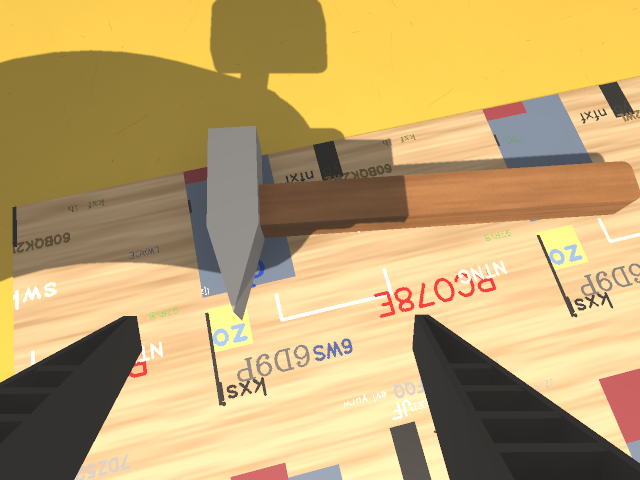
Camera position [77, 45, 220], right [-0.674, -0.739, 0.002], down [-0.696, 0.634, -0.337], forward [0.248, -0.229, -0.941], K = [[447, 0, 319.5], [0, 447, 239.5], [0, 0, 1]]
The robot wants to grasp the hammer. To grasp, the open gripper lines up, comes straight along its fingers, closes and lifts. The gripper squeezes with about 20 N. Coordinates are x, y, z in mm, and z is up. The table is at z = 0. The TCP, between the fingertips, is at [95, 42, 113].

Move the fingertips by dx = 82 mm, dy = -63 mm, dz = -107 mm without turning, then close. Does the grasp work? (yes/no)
no
